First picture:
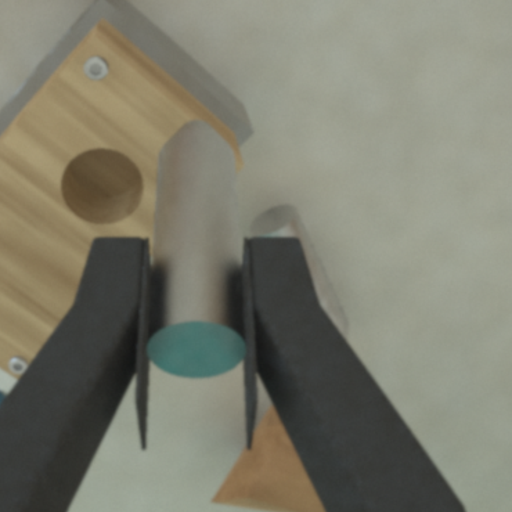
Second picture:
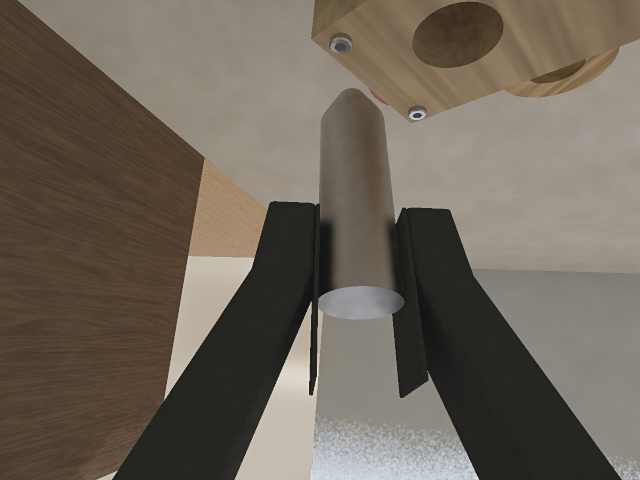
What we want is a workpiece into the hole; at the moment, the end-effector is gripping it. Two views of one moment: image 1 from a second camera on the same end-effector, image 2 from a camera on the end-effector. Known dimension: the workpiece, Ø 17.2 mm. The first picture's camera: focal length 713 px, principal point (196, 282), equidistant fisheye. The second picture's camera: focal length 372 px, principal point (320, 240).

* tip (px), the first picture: (196, 133)
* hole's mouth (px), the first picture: (102, 187)
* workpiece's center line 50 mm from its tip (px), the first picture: (196, 299)
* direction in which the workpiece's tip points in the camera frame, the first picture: [0.00, -0.75, 0.66]
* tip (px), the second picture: (351, 100)
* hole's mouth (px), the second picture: (456, 38)
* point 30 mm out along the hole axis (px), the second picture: (457, 148)
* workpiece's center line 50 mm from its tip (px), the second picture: (357, 252)
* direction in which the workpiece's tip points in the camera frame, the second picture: [0.02, -0.85, 0.53]
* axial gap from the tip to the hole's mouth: 8.6 mm
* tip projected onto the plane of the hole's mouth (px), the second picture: (352, 74)
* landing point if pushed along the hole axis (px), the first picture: (194, 122)
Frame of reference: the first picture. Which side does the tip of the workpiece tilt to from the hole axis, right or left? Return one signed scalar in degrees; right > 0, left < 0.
+1
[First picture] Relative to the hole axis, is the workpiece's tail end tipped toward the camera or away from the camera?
away
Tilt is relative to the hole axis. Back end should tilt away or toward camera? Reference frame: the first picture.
toward
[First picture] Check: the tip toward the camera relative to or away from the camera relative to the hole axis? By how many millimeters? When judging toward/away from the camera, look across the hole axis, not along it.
toward, 18.4 mm
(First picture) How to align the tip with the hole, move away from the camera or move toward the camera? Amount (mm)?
away, 18.4 mm
